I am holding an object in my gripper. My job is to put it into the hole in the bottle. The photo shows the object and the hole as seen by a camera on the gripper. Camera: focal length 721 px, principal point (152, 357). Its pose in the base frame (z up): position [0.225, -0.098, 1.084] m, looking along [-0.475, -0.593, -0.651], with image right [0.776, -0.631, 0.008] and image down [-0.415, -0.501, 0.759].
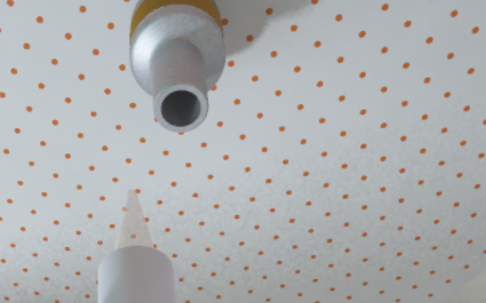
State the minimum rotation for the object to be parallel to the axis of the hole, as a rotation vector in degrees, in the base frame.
[-5, 1, 0]
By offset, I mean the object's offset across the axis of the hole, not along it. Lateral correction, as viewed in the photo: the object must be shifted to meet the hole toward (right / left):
Right
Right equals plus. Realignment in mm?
10.4 mm
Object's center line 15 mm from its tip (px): (134, 250)
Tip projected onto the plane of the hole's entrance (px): (133, 77)
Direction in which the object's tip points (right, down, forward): [-0.05, -0.80, 0.60]
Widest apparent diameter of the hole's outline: 40 px
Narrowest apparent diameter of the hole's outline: 36 px
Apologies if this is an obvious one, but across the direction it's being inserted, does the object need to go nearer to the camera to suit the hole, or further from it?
further
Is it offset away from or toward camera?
Toward
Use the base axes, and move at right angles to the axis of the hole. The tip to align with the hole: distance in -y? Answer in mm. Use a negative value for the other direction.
12.7
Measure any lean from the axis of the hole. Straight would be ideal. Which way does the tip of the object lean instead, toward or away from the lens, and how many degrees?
Toward the lens, 4°
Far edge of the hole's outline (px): (180, 126)
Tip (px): (131, 192)
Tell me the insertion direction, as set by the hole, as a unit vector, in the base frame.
[0.00, 0.00, -1.00]
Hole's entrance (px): (180, 108)
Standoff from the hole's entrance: 41.8 mm
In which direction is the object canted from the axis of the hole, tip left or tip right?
Left
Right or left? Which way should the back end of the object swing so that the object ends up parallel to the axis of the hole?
Left
